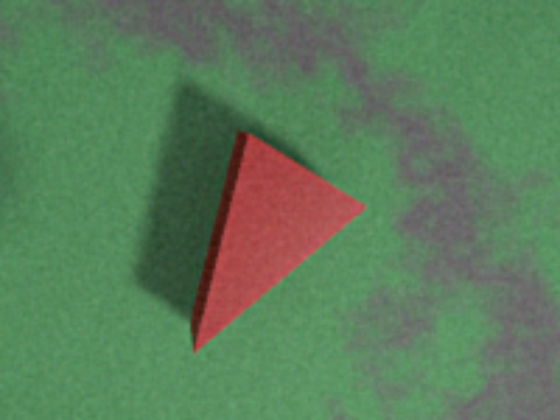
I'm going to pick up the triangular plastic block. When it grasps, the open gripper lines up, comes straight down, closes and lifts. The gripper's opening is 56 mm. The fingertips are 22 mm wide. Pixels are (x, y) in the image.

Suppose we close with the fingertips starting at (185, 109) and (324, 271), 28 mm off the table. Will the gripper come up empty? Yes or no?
No
